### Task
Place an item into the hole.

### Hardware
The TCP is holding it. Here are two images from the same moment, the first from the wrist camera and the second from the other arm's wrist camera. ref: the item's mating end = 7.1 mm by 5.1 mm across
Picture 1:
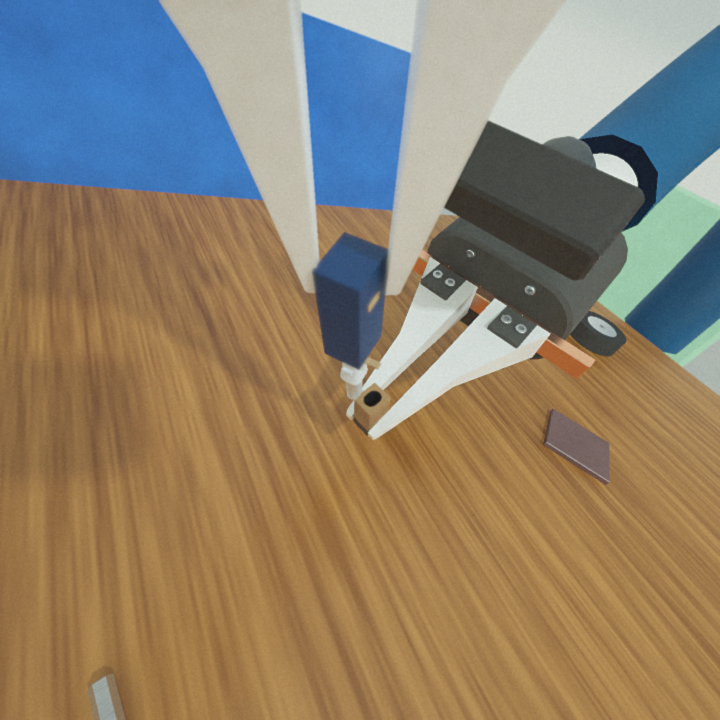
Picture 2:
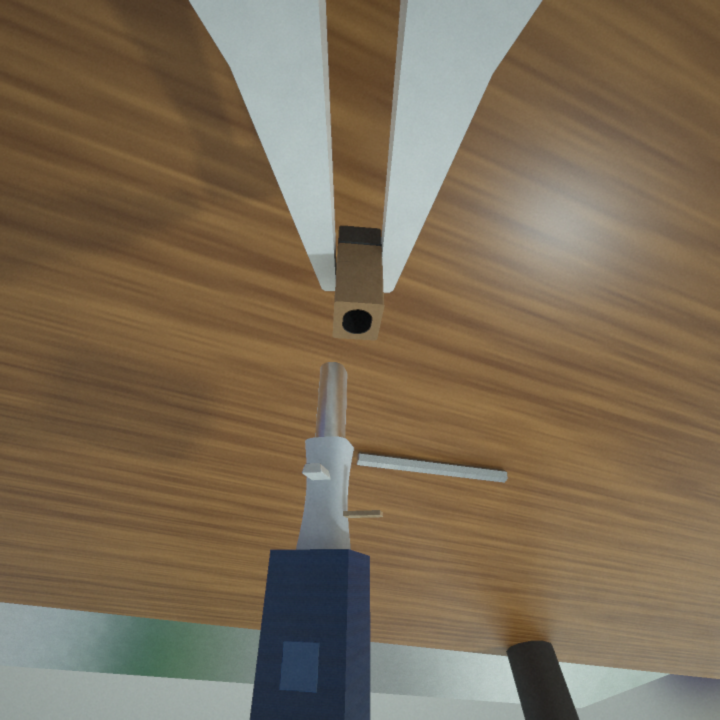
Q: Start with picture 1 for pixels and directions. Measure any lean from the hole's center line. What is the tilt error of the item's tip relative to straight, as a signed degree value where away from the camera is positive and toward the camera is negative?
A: +1.6°

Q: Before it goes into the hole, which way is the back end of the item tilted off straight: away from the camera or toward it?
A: The back end is tilted 1.6° toward the camera.

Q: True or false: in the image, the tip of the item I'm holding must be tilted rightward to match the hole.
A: False

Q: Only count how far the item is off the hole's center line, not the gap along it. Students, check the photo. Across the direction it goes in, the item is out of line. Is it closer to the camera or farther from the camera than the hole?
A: Closer

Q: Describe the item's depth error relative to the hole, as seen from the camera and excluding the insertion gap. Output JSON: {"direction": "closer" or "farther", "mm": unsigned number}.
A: {"direction": "closer", "mm": 1.8}

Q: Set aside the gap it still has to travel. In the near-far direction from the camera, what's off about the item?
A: It's too near the camera.

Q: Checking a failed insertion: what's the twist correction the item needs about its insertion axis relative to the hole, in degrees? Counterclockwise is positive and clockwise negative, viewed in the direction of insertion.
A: -19.0°

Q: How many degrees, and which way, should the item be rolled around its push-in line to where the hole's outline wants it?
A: 19.0° clockwise.

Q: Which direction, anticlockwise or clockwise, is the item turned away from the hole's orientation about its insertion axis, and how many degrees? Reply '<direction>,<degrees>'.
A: anticlockwise,19.0

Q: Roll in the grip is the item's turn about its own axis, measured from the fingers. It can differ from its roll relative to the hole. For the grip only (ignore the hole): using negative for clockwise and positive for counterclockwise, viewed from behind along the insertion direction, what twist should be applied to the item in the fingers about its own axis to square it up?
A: 28.7°

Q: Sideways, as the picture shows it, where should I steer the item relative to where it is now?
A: Further right

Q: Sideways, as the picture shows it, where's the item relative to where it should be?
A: Too far left
